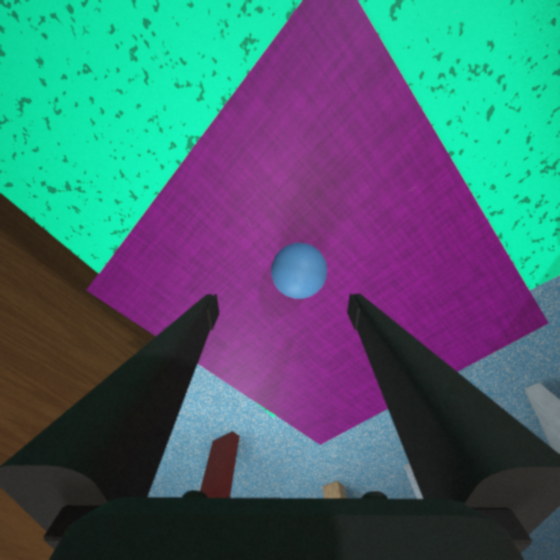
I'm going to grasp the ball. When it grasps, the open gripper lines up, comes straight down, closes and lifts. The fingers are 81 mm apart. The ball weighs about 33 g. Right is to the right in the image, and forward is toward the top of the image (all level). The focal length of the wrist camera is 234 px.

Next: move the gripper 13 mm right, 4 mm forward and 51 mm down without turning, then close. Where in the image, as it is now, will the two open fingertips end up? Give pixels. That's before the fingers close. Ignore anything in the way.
(249, 266) and (349, 265)

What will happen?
It's held firmly, and lifts cleanly.

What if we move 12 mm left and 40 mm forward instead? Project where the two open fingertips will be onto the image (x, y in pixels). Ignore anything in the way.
(188, 242) and (334, 241)

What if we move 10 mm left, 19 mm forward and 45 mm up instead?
(162, 321) and (357, 320)

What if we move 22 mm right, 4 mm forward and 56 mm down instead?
(260, 264) and (357, 263)
